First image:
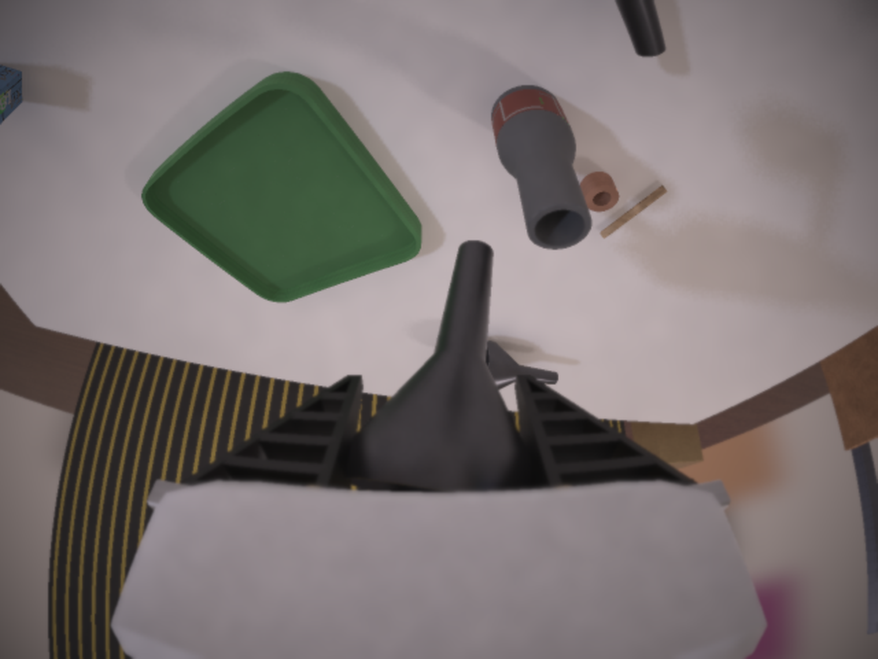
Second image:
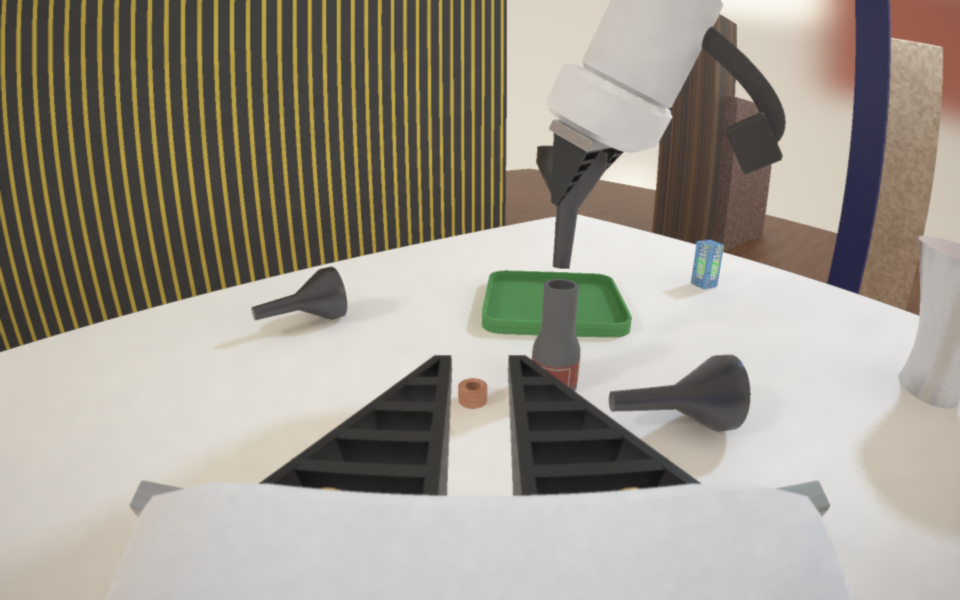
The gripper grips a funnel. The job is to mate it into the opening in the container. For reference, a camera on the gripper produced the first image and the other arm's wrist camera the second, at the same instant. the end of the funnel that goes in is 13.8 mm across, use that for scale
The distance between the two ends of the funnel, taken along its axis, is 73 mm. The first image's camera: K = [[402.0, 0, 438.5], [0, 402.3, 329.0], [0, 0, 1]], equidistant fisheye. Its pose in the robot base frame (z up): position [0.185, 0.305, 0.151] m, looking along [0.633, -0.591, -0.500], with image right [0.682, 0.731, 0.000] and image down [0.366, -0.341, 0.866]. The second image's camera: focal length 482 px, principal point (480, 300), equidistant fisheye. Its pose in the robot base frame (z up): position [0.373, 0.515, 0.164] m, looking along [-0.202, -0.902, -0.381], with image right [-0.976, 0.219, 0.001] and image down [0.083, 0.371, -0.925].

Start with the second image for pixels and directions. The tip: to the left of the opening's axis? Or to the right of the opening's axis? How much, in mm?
1 mm left

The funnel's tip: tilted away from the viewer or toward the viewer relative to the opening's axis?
Toward

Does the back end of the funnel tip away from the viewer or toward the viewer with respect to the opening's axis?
Away

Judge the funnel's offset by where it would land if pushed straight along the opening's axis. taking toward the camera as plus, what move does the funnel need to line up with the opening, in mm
+27 mm

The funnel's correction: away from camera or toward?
Toward the camera.

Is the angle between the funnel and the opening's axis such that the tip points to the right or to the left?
Left

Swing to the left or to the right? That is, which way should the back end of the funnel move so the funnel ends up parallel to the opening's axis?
Left
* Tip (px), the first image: (475, 252)
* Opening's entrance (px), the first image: (560, 228)
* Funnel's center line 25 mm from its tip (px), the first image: (465, 320)
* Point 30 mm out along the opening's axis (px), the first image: (579, 312)
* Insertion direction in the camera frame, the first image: [0.00, -0.87, 0.50]
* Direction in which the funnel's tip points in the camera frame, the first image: [0.17, -0.86, 0.49]
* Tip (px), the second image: (561, 267)
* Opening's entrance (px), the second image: (561, 284)
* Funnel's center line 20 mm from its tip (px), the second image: (564, 235)
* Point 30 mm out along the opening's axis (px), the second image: (564, 234)
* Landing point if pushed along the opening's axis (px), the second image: (560, 269)
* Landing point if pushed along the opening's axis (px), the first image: (475, 248)

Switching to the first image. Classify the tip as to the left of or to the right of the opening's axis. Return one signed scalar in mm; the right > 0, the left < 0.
-27

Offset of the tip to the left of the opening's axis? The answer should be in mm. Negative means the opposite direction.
27
